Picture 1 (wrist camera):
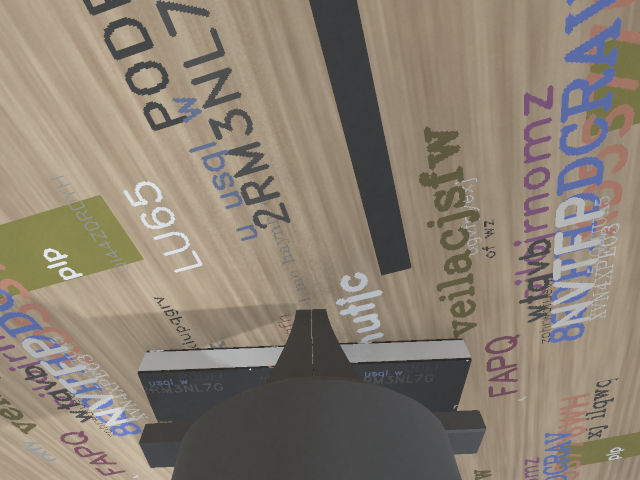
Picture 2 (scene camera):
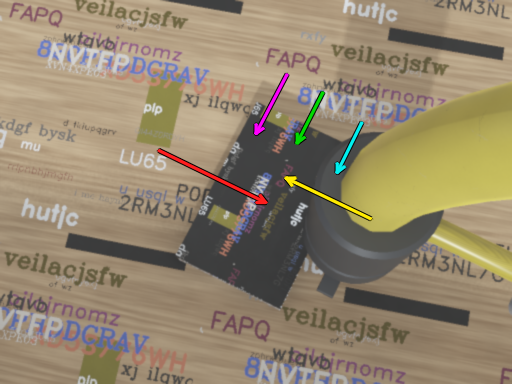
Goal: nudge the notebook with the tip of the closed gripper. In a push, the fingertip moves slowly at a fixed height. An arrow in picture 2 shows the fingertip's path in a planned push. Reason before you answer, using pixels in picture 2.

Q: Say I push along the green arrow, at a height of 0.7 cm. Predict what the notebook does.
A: Center of mass: (268, 203)
Path: (322, 92) to (297, 142)
Looking along the push, its line passes 0.1 cm right of the center of mass.
That leaves almost no lever to turn it.
Answer: It slides along with almost no turn.
